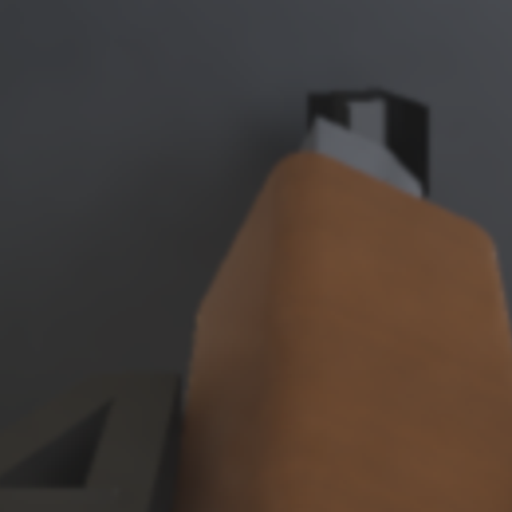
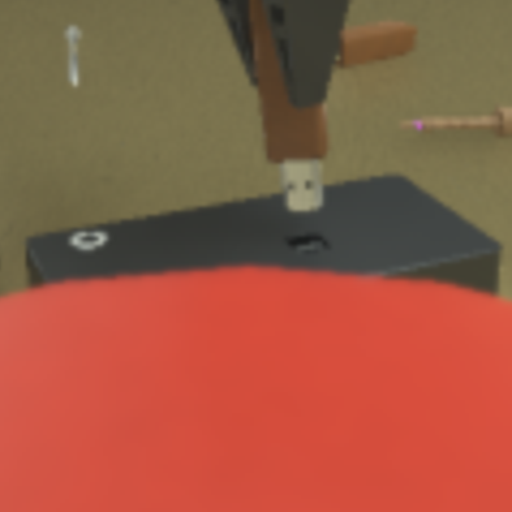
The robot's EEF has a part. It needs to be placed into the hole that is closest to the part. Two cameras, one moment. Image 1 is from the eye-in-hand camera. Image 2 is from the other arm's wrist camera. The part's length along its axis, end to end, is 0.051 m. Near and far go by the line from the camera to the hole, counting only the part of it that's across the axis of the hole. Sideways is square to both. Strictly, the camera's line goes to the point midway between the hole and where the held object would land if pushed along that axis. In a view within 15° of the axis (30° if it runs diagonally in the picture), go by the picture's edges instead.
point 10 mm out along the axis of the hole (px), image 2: [309, 201]
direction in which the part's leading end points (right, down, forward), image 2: [0.11, 0.93, 0.35]

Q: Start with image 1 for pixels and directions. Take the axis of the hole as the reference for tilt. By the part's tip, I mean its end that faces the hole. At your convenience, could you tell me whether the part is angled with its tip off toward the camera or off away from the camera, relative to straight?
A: Toward

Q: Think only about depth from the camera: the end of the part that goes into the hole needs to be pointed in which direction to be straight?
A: Away from the camera
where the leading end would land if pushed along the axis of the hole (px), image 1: [329, 158]
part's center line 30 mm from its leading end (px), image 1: [349, 455]

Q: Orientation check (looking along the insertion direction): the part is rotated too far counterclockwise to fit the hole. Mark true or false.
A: False

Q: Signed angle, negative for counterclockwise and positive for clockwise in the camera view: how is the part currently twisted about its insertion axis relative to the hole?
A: 28°
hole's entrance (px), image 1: [369, 153]
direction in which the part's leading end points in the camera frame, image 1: [0.08, -0.33, 0.94]
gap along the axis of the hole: 0.80 cm
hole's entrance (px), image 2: [308, 243]
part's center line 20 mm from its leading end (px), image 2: [294, 115]
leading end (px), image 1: [343, 197]
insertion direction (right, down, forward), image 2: [0.00, 0.91, 0.41]

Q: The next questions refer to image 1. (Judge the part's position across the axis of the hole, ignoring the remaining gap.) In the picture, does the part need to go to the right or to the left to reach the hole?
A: It needs to go to the right.
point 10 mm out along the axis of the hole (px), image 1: [390, 203]
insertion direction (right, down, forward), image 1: [-0.02, -0.25, 0.97]
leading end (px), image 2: [303, 205]
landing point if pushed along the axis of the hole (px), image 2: [303, 239]
